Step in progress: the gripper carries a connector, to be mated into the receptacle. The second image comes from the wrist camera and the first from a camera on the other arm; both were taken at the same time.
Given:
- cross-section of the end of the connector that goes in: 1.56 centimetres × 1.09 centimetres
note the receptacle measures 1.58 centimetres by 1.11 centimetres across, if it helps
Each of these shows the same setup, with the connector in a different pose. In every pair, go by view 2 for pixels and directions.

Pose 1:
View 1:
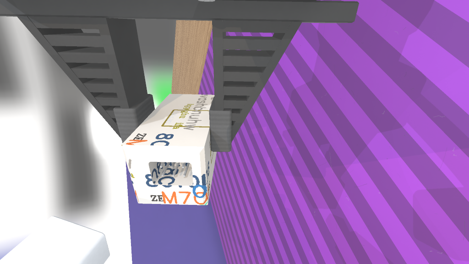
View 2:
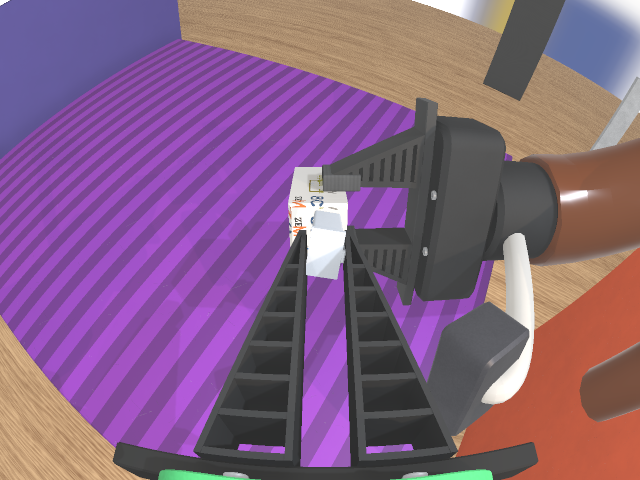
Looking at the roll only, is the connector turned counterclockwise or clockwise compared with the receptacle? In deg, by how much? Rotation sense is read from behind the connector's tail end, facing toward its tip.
9° clockwise

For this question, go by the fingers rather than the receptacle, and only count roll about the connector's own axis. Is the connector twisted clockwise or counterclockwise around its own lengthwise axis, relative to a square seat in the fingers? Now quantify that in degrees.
9° clockwise

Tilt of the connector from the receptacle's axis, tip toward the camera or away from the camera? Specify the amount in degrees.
12° away

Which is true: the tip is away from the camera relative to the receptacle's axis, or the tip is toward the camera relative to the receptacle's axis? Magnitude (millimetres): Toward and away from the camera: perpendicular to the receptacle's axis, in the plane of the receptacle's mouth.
16.6 mm toward
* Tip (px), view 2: (324, 229)
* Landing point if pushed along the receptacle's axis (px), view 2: (323, 204)

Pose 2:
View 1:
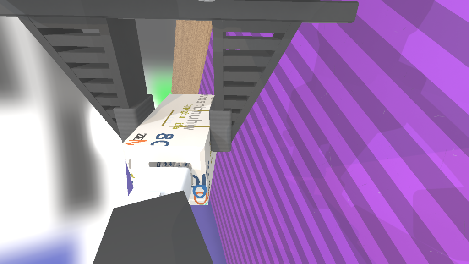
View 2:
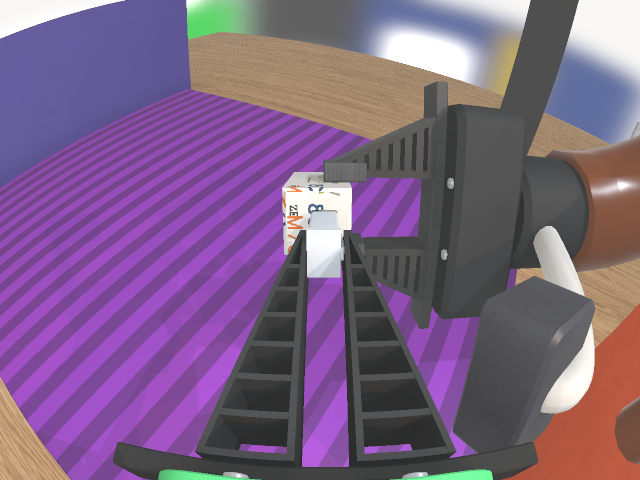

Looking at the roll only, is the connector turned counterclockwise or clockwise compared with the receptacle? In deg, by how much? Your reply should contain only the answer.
0°

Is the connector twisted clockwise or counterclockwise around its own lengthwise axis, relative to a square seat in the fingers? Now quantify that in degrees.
0°

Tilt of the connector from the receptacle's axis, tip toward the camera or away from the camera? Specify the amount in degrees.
0°

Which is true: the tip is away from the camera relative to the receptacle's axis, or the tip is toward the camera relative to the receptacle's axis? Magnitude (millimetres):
0.0 mm

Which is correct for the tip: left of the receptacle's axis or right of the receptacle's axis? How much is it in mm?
0.0 mm
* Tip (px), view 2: (324, 229)
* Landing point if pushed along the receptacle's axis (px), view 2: (324, 228)

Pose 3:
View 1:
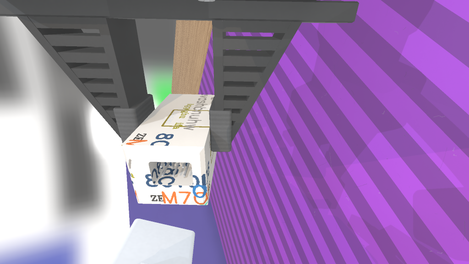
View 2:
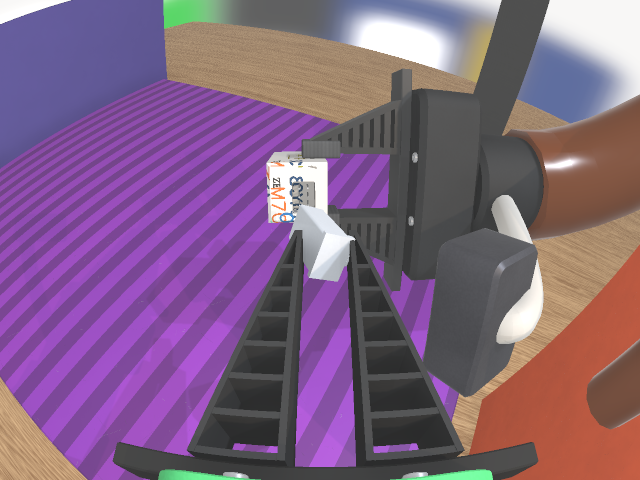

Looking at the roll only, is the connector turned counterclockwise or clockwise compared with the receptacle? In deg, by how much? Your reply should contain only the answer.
19° clockwise

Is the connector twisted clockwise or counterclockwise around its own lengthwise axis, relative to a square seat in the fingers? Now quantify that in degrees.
21° clockwise

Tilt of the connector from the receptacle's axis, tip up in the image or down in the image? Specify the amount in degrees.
7° up

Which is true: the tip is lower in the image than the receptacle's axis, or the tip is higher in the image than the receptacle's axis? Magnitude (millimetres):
5.0 mm lower

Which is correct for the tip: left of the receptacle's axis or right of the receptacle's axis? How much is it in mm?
0.4 mm right
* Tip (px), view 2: (305, 224)
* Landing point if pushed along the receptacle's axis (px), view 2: (304, 207)
